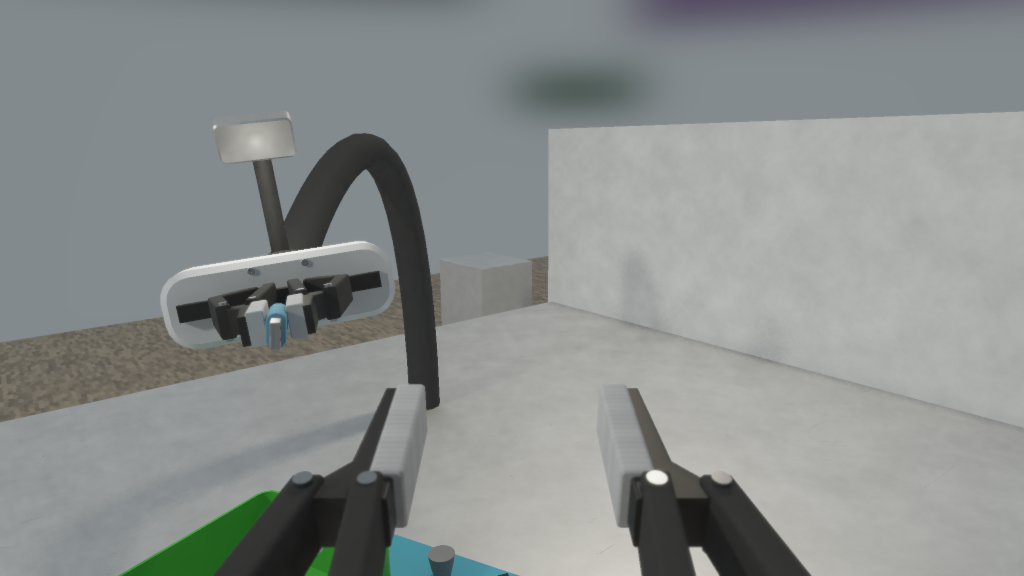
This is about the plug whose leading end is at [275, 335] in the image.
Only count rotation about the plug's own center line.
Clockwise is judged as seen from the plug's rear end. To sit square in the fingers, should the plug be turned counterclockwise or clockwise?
Clockwise

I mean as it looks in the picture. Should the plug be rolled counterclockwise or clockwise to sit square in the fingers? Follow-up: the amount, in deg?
11° counterclockwise
